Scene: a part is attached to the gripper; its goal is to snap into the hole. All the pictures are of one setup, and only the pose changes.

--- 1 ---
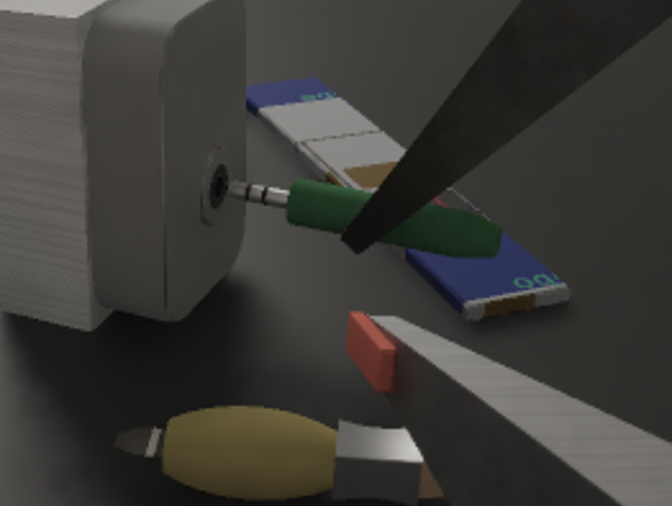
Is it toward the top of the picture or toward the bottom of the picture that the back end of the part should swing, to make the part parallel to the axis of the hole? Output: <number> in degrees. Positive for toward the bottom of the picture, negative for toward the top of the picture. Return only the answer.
0
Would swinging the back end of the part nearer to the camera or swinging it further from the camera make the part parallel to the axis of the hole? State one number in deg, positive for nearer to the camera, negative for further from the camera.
0
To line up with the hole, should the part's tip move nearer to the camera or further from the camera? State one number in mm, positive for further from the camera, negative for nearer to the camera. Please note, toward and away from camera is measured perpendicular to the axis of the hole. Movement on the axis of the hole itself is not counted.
0.0
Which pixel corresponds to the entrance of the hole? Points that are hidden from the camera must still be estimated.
(218, 186)

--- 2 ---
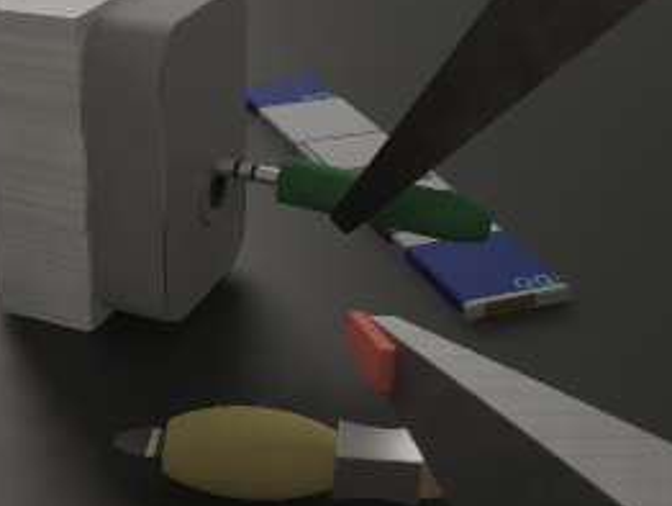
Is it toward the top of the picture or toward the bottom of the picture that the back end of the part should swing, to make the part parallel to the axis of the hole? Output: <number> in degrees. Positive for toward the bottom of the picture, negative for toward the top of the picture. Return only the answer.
-2
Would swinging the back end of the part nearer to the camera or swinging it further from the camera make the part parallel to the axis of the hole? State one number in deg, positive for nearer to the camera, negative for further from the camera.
3
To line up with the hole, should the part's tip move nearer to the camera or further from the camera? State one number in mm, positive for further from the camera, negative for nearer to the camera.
4.0
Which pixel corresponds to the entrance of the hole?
(218, 186)

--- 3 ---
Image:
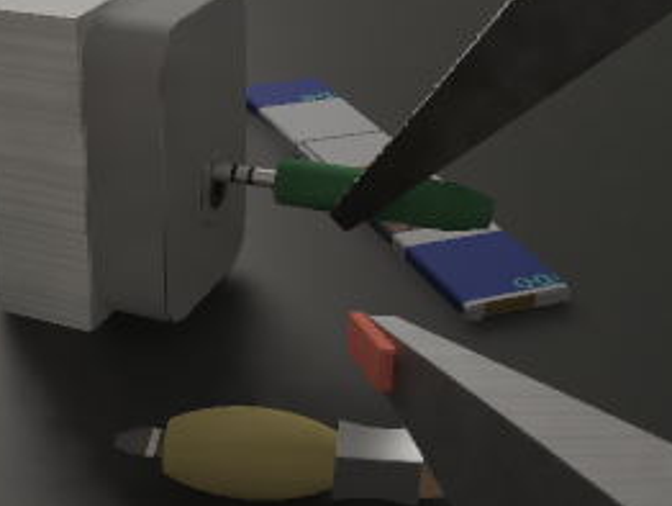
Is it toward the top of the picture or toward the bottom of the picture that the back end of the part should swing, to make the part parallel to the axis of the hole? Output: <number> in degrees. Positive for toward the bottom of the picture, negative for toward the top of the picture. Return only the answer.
2
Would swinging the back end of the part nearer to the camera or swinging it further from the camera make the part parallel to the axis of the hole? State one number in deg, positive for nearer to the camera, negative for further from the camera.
2
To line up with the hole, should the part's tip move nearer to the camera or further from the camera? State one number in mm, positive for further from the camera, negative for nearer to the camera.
4.7
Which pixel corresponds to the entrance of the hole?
(218, 186)

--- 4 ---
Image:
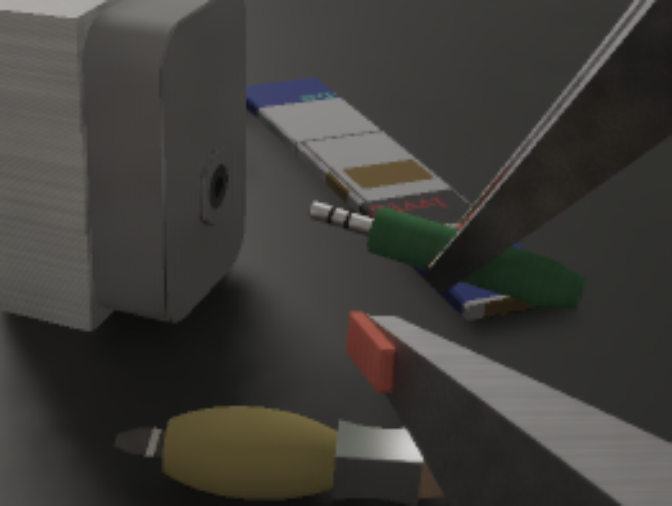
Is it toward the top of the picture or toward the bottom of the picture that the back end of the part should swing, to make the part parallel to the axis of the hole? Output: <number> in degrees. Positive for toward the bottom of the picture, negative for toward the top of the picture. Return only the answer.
-5
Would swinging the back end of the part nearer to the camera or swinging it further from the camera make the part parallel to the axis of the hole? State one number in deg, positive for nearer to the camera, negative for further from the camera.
-3
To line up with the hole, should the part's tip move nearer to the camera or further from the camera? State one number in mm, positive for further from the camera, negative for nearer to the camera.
-0.4
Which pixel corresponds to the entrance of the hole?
(218, 186)

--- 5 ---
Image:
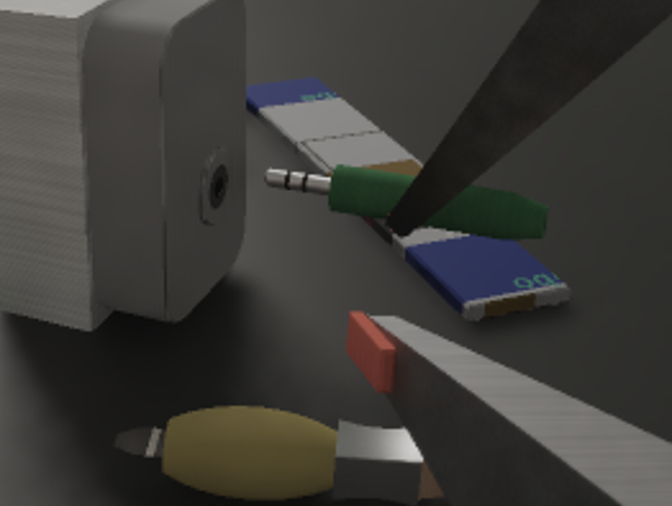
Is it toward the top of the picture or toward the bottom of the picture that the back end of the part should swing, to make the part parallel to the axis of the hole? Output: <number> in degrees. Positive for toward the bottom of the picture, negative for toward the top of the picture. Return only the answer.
2
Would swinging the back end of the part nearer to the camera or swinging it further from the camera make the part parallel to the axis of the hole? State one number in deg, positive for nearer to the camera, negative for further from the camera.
2
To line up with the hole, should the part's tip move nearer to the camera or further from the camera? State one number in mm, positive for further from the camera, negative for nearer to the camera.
1.7
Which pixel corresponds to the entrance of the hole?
(218, 186)

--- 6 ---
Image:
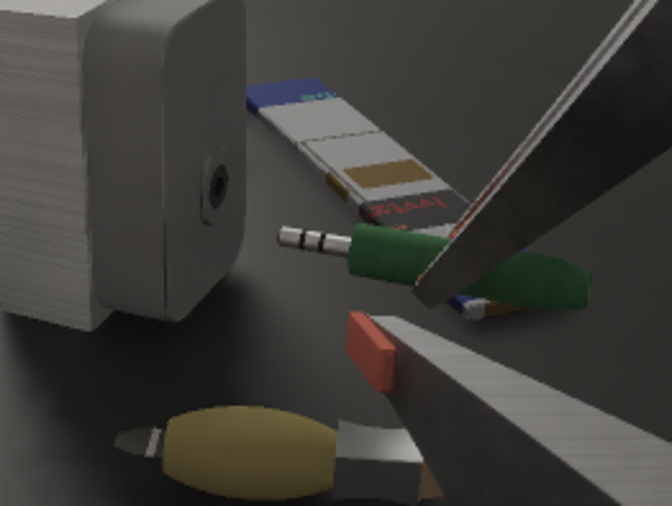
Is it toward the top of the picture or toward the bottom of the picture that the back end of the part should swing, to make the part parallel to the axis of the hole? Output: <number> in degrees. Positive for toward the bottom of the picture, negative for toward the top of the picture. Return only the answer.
2
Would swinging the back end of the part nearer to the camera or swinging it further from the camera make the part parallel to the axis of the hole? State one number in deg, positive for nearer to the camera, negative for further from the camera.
1
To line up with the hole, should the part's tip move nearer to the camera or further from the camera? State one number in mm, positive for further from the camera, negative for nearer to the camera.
24.5
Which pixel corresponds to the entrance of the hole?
(218, 186)

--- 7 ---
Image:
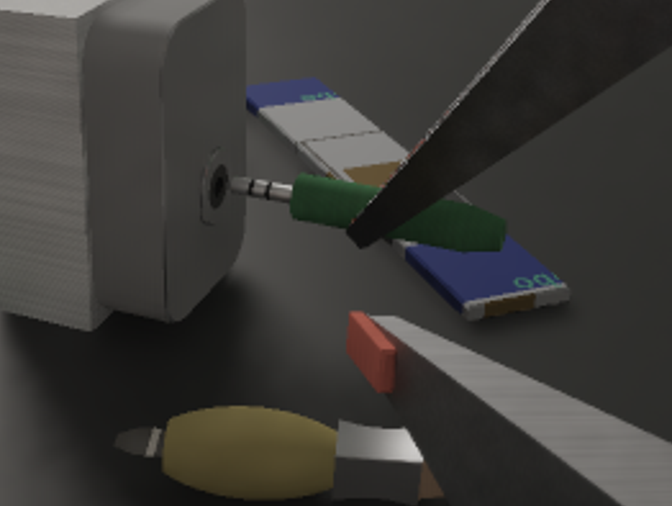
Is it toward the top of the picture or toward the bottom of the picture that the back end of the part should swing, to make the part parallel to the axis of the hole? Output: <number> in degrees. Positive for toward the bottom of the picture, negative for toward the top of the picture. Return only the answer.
0
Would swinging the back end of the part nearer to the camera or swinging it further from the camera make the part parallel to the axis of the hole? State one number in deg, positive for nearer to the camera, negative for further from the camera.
1
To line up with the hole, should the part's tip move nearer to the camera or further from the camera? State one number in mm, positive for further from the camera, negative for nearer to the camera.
0.5
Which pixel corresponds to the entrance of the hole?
(218, 186)

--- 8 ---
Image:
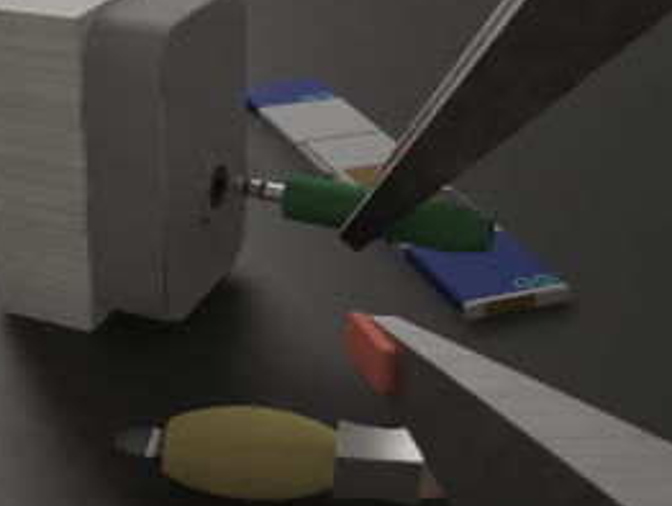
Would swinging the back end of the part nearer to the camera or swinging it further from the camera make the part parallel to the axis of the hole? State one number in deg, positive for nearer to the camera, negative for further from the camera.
-6
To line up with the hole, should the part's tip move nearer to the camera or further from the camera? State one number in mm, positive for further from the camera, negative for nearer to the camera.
-1.7
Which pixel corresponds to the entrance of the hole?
(218, 186)
